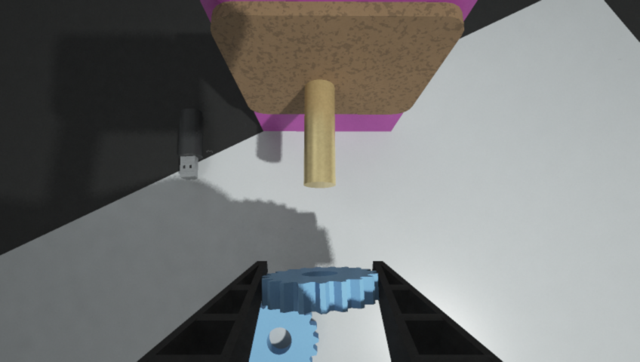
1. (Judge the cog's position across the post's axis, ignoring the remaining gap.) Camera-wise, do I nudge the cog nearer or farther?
farther

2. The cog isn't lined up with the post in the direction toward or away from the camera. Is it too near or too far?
Too near

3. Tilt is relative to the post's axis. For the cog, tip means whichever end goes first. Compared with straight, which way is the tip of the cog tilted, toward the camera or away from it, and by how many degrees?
Toward the camera, 2°

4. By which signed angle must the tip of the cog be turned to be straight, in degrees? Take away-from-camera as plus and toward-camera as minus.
+2°

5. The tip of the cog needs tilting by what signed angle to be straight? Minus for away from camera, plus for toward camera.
-2°

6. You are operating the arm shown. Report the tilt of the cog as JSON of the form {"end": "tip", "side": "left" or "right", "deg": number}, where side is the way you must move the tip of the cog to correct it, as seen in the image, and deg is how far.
{"end": "tip", "side": "right", "deg": 2}
